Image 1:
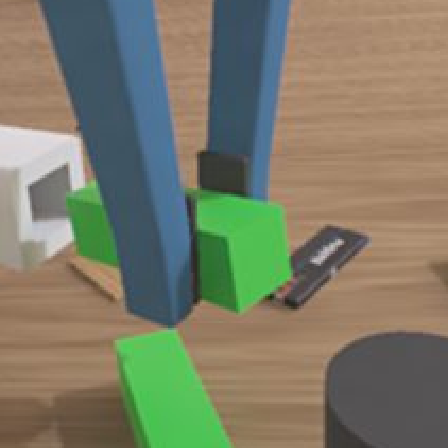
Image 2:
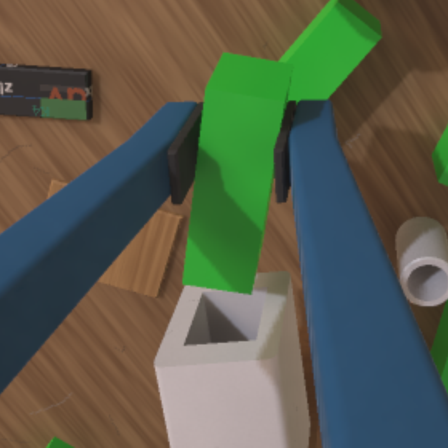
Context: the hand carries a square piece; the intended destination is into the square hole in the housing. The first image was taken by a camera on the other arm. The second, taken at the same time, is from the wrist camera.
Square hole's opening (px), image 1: [52, 202]
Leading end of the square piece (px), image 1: [96, 213]
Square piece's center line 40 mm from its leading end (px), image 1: [221, 248]
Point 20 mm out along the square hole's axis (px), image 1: [118, 217]
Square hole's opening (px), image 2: [227, 314]
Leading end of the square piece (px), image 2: [224, 262]
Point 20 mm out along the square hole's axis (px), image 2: [216, 240]
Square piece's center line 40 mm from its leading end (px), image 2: [246, 115]
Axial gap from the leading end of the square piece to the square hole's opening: 14.5 mm
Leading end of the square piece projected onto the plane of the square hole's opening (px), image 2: [233, 315]
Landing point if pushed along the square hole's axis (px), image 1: [48, 203]
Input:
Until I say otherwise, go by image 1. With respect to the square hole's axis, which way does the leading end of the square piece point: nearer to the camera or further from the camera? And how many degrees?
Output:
Further, 17.7°
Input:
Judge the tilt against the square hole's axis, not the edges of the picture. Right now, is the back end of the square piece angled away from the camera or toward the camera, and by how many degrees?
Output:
Toward the camera, 17.7 degrees
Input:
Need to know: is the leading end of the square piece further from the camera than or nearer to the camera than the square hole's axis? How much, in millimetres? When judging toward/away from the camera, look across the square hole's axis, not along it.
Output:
Nearer, 1.5 mm
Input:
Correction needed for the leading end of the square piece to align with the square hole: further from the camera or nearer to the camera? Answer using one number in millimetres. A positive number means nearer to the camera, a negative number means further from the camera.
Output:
-1.5
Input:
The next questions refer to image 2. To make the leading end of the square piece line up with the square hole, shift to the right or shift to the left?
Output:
Left
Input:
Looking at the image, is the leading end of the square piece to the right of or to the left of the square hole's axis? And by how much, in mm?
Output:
Right, 1.2 mm
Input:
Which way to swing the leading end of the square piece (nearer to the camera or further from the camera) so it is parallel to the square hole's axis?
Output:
Nearer
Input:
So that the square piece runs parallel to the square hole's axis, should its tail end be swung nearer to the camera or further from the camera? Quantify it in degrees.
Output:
Further, 12.5°
